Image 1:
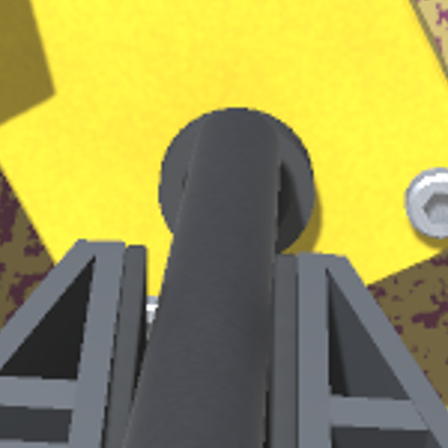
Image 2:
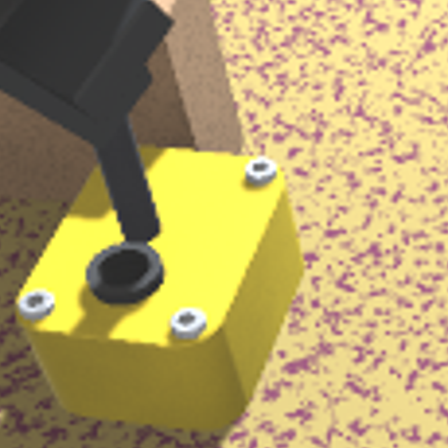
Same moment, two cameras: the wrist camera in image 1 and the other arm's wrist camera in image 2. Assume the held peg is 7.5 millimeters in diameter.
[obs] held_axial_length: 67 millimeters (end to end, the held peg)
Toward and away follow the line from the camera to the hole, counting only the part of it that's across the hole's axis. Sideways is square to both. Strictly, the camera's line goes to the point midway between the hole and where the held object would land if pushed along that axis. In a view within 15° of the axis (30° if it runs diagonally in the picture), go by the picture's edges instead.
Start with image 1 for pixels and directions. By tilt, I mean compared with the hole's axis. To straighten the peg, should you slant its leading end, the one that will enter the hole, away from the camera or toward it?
toward
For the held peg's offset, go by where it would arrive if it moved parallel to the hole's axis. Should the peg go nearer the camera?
No
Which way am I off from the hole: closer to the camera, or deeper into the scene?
Closer to the camera.
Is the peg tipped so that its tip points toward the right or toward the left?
Its tip points toward the right.
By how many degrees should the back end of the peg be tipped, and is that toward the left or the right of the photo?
3°, toward the right.
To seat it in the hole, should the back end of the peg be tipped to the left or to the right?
right
